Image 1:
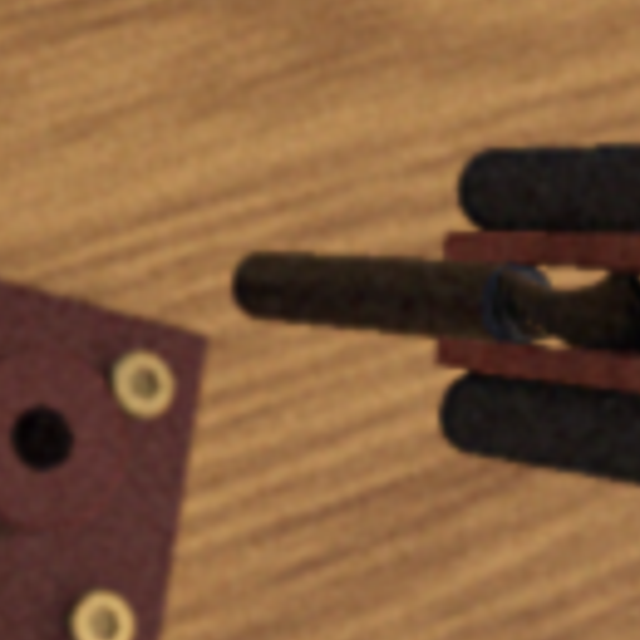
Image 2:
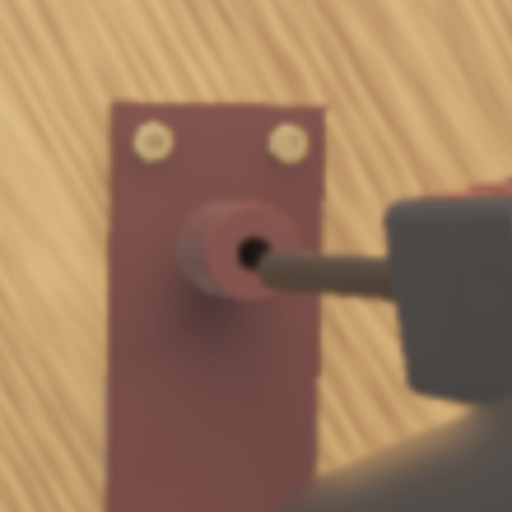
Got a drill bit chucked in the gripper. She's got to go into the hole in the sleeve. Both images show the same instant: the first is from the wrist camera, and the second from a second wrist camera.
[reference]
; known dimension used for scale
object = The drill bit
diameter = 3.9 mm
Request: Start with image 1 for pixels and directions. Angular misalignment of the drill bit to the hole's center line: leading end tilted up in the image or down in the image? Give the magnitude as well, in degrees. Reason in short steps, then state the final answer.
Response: Leading end at [259, 285]
30 mm back along its center line: [556, 307]
If it were straight, that would be at [567, 169]
The difference has a component of 127.4 px down in the image
At about 22.55 px/mm, that's 127.4 / 22.55 = 5.6 mm
Its tail end leans asin(5.6 / 30) = 11° that way, so its leading end points up in the image
So: 11 deg up
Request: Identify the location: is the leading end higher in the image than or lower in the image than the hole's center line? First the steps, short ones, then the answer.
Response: Leading end at [259, 285], hole at [42, 438]
Gap along the axis ≈ 30.5 mm
Pushed straight in, it lands at [50, 364]
Its miss has a component of 67.3 px up in the image
Scale that way ≈ 15.12 px/mm
Offset = 67.3 / 15.12 = 4.5 mm
So: Higher
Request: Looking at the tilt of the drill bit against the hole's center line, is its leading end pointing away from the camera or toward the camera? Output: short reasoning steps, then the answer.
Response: Leading end at [259, 285]
30 mm back along its center line: [556, 307]
If it were straight, that would be at [567, 169]
The difference has a component of 48.8 px toward the camera
At about 19.04 px/mm, that's 48.8 / 19.04 = 2.6 mm
Its tail end leans asin(2.6 / 30) = 5° that way, so its leading end points away from the camera
So: Away
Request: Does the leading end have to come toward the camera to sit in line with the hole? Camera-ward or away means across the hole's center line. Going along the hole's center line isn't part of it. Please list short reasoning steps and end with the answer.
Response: Image 1: leading end at [259, 285], hole at [42, 438]
Image 2: leading end at [273, 270], hole at [254, 254]
Let g be the gap along the axis, d the offset away from image 1's camera, and s the offset downward in image 1
s ≈ -4.5 mm
In image 1 it looks 14.0 mm out along the axis: 0.4 g + 0.92 d + 0.03 s = 14.0
In image 2 it looks 2.2 mm out along the axis: 0.23 g - 0.65 d + 0.73 s = 2.2
Solving: g = 30.2 mm, d = 2.2 mm
So: Yes
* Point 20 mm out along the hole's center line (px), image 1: [170, 398]
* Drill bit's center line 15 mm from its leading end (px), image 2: [346, 275]
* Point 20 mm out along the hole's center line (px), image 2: [296, 262]
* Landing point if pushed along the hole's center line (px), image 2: [213, 256]
